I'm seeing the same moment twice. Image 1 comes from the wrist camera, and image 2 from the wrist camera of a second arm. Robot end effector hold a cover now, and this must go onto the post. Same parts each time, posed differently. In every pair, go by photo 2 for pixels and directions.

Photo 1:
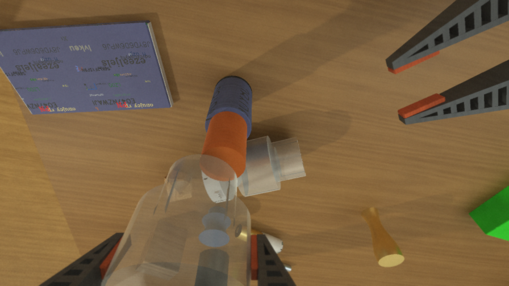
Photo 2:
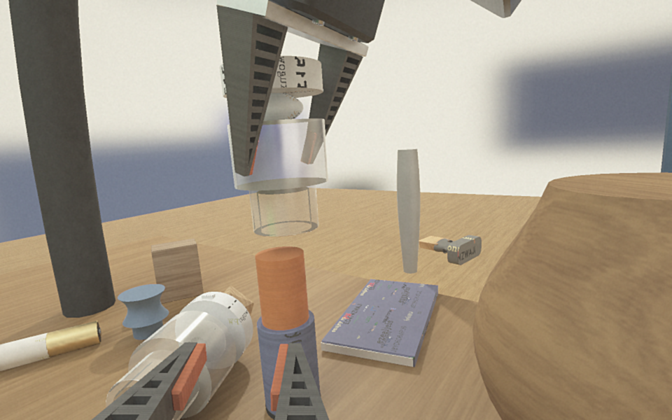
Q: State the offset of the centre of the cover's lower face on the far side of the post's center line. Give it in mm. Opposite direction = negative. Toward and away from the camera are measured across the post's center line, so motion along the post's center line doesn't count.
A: +7.4
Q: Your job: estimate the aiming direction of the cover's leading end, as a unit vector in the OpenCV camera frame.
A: [0.07, 0.98, 0.20]

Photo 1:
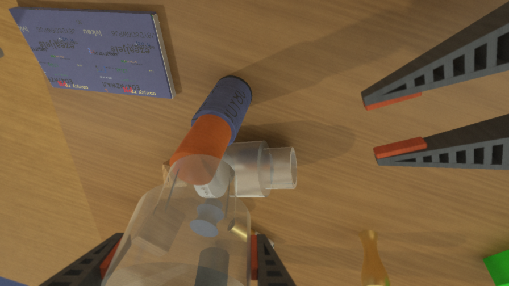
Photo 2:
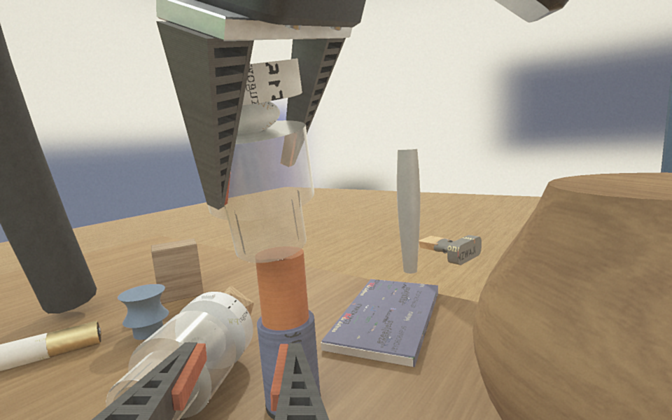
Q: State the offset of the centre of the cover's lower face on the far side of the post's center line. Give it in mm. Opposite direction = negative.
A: -10.2
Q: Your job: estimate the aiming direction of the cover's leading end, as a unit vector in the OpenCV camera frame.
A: [0.10, 0.91, 0.39]
